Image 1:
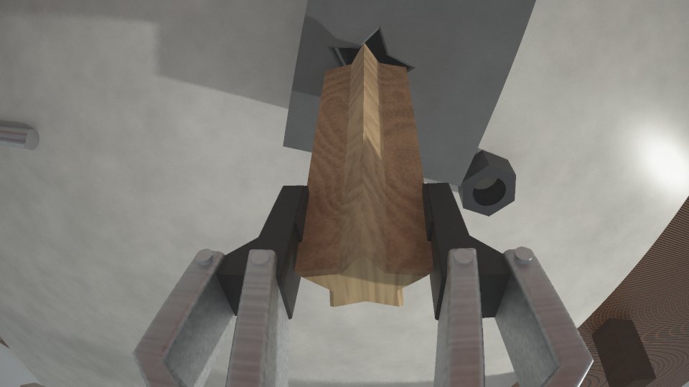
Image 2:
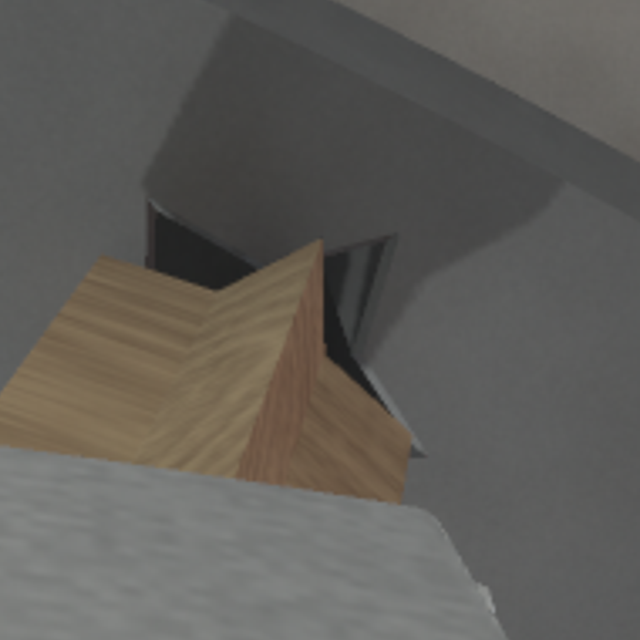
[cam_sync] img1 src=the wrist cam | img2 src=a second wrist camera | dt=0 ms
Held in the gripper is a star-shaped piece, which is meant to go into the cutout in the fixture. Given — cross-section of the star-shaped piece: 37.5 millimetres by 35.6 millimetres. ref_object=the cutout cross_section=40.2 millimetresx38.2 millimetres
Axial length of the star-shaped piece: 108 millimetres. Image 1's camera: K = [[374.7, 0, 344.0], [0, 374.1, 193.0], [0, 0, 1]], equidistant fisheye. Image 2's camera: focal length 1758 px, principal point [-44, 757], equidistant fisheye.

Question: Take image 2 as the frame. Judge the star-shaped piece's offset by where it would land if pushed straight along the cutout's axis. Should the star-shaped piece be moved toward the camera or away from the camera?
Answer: away from the camera

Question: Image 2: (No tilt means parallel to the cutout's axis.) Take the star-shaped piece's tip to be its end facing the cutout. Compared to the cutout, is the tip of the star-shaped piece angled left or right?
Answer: Right.

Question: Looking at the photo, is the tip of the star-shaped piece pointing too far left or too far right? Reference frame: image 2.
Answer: It's pointing too far right.

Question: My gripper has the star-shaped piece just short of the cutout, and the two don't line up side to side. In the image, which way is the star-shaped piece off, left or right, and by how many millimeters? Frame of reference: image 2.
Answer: Left, 2 mm

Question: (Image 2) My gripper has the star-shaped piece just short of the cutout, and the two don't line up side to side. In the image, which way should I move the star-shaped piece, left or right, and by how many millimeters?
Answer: Right, 2 mm

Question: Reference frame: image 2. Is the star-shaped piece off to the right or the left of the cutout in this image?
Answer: The left

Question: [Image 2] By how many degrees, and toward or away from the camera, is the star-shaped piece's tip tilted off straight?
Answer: 4 degrees, away from the camera.

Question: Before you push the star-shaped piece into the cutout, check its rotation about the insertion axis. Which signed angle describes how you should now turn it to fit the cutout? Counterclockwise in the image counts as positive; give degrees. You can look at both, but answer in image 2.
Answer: -16°

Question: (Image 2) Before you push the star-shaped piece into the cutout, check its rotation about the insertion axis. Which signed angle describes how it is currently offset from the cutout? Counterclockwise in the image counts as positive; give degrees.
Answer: +16°

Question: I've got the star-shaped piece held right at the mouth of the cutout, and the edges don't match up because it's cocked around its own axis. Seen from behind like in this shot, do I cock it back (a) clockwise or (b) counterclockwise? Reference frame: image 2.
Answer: a
